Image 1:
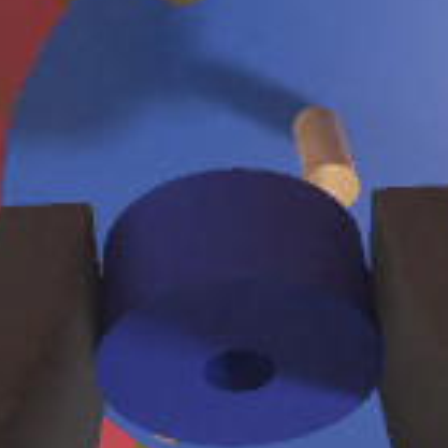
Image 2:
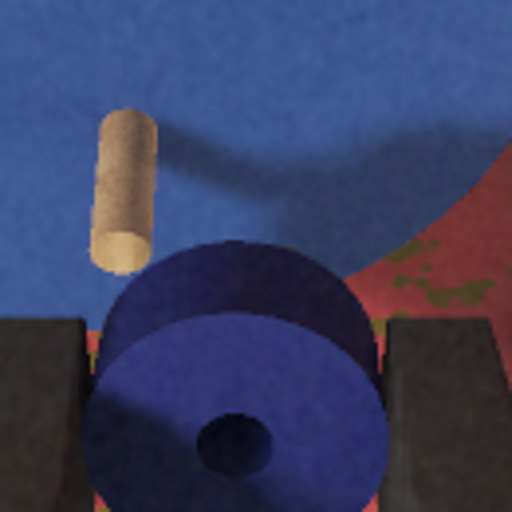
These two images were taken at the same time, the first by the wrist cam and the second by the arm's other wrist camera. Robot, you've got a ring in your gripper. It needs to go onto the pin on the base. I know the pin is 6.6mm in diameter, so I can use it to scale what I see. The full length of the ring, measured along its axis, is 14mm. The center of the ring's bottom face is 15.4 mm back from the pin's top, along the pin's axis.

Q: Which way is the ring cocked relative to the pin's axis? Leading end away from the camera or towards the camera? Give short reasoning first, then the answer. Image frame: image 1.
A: If it were straight, the ring would be seen about 31° from end-on
It's seen about 50° from end-on
Its rear end leans 50 - 31 = 19° away from the camera, so its leading end points towards the camera
=> towards
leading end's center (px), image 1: [232, 258]
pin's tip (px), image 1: [332, 188]
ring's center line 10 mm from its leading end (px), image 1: [237, 336]
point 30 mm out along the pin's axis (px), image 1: [369, 332]
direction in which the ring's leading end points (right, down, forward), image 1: [-0.02, -0.64, 0.77]
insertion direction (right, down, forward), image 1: [0.02, -0.35, 0.94]
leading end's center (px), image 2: [237, 364]
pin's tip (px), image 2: [120, 252]
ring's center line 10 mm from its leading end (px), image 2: [236, 421]
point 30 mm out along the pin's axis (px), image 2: [103, 487]
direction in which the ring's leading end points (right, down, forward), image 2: [0.02, -0.48, 0.88]
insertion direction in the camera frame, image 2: [0.00, -0.74, 0.67]
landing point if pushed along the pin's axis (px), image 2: [237, 251]
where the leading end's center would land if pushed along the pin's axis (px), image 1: [230, 194]
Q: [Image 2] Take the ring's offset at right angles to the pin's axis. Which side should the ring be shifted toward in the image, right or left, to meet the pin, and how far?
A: Left, 12.6 mm
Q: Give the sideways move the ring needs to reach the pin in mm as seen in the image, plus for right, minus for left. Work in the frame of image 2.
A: -12.6 mm
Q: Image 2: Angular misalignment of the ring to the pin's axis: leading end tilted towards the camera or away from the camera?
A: away
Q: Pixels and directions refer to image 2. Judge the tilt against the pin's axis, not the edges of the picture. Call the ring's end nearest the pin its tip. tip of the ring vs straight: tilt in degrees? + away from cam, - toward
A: +19°
